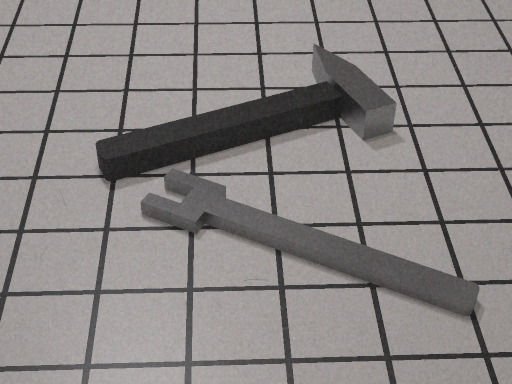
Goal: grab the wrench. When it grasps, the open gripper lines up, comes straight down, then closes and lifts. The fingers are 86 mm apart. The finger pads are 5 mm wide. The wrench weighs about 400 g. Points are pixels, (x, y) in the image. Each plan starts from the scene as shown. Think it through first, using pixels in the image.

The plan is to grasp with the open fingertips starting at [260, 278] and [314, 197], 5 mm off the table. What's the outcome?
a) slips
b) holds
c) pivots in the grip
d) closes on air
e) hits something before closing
Way in: clear.
The fingers overlap it by 6 mm from their tips.
Width at the pads: 18 mm
Once gripped, the pads press on it head-on.
Weight: about 400 g
Center of mass: [290, 237], 2 mm horizontally from the middle of where it's gripped
The pads can hold that.
Answer: b

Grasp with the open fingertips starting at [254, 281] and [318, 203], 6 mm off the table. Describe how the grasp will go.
Way in: clear.
The fingers overlap it by 5 mm from their tips.
Width at the pads: 18 mm
Once gripped, the pads press on it head-on.
Weight: about 400 g
Center of mass: [290, 237], 1 mm horizontally from the middle of where it's gripped
The pads can hold that.
Answer: It's held firmly, and lifts cleanly.

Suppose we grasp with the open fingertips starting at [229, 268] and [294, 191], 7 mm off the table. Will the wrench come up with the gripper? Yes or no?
Way in: clear.
The fingers overlap it by 4 mm from their tips.
Width at the pads: 18 mm
Once gripped, the pads press on it head-on.
Weight: about 400 g
Center of mass: [290, 237], 18 mm horizontally from the middle of where it's gripped
The pads can hold that.
Answer: Yes

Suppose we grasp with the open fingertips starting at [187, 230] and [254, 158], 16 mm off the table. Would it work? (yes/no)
Way in: clear.
Between the pads: nothing. They close 5 mm short of it.
Answer: no

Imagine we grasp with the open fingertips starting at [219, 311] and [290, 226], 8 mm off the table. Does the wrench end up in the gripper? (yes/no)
Way in: a finger hits the wrench at [294, 223].
Answer: no

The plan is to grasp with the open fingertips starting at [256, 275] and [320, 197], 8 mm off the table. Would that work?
Way in: clear.
The fingers overlap it by 3 mm from their tips.
Width at the pads: 18 mm
Once gripped, the pads press on it head-on.
Weight: about 400 g
Center of mass: [290, 237], 1 mm horizontally from the middle of where it's gripped
The pads can hold that.
Answer: Yes

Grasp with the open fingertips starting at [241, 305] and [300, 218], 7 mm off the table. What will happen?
Way in: clear.
The fingers overlap it by 4 mm from their tips.
Width at the pads: 18 mm
Once gripped, the pads press on it head-on.
Weight: about 400 g
Center of mass: [290, 237], 1 mm horizontally from the middle of where it's gripped
The pads can hold that.
Answer: It's held firmly, and lifts cleanly.
